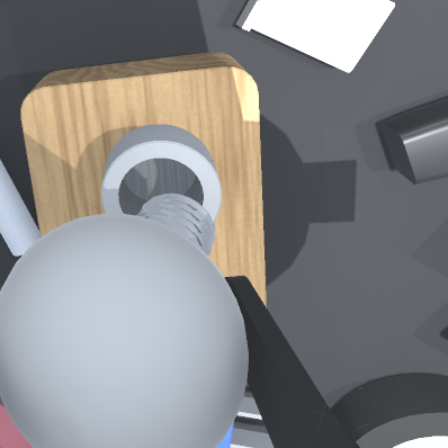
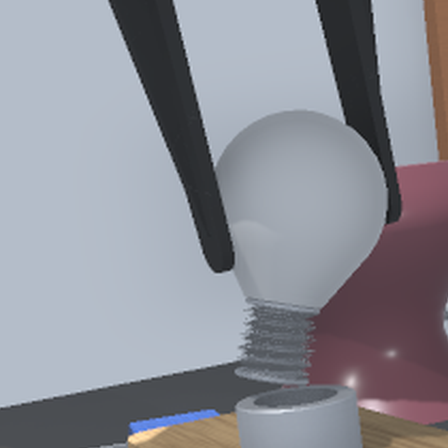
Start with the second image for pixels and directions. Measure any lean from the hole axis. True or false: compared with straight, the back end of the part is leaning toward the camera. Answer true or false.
false
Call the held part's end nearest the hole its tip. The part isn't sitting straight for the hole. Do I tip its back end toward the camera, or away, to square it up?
Toward
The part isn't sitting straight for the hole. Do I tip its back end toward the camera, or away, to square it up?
Toward
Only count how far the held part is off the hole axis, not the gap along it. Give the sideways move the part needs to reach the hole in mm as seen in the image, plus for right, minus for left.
+4.8 mm
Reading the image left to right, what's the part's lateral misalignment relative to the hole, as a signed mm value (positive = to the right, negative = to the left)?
-4.8 mm
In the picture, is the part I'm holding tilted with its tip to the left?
Yes
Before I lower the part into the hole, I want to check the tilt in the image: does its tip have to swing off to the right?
Yes
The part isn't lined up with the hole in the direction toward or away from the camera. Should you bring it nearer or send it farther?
Nearer
